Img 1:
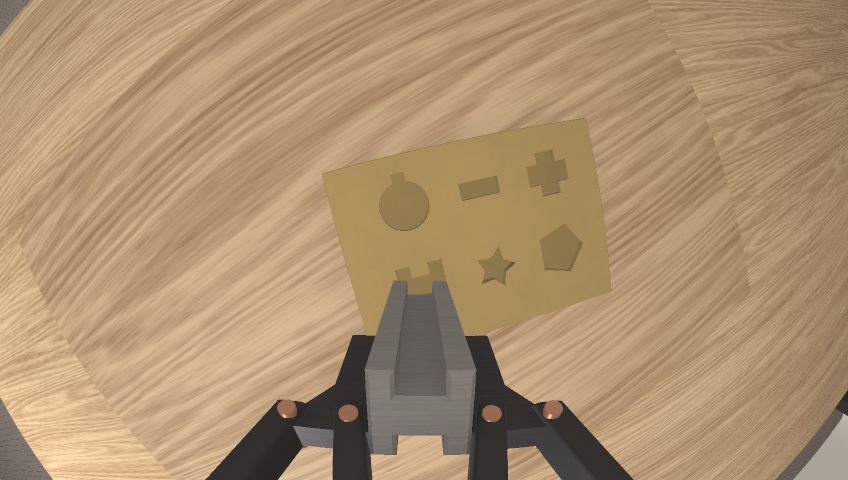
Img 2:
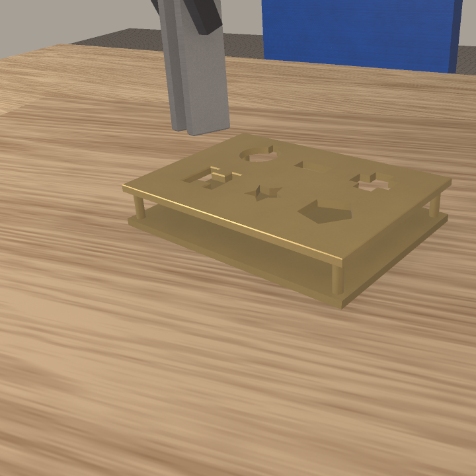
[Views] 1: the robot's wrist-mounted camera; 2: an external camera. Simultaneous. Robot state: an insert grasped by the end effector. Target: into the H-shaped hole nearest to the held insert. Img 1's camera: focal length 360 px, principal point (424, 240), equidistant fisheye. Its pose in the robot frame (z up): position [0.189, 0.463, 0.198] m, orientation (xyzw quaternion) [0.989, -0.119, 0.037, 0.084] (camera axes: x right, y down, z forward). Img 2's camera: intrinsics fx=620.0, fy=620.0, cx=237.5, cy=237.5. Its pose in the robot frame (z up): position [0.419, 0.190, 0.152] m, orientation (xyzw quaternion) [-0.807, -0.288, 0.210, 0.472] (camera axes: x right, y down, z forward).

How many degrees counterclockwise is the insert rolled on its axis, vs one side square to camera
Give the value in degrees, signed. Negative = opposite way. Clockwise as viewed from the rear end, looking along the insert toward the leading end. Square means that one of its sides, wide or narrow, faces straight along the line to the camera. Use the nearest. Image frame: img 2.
+30

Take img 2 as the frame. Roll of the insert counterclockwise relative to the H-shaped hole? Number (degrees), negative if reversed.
-14

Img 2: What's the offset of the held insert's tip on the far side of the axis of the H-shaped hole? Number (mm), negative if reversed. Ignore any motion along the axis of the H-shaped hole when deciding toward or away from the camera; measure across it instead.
+3.4

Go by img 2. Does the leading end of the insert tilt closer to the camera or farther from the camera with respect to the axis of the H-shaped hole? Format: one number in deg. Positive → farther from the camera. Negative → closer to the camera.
-6
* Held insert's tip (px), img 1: (419, 305)
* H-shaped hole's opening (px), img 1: (424, 286)
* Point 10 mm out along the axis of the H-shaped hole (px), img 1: (426, 292)
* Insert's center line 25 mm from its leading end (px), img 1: (419, 324)
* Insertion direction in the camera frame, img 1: [-0.09, -0.16, 0.98]
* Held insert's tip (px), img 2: (201, 129)
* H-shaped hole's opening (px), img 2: (211, 177)
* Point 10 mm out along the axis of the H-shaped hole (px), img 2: (209, 160)
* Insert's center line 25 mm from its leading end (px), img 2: (196, 81)
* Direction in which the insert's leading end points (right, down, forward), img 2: [0.07, 0.92, 0.38]
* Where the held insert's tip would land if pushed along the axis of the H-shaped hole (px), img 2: (205, 175)
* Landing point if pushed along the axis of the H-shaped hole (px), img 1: (415, 288)
